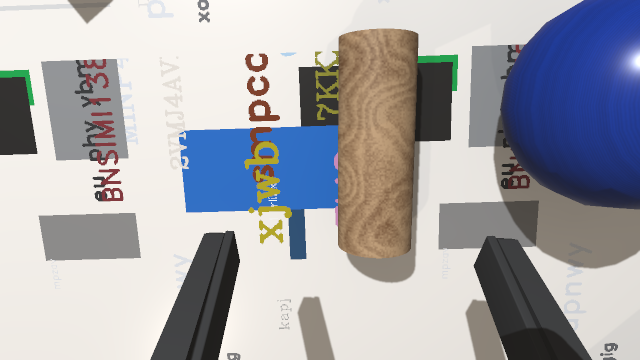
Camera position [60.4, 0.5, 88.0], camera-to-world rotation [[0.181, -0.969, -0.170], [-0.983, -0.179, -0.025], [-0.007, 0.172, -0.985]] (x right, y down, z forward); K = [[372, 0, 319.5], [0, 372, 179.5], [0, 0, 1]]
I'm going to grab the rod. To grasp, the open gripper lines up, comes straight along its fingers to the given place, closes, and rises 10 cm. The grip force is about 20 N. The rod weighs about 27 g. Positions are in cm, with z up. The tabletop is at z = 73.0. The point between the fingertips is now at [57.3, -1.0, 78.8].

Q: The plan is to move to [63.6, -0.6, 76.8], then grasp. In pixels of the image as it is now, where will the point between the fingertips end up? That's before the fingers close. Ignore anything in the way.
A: [383, 11]

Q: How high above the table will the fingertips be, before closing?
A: 3.8 cm

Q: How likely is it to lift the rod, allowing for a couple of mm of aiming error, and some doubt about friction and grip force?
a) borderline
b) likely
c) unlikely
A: c
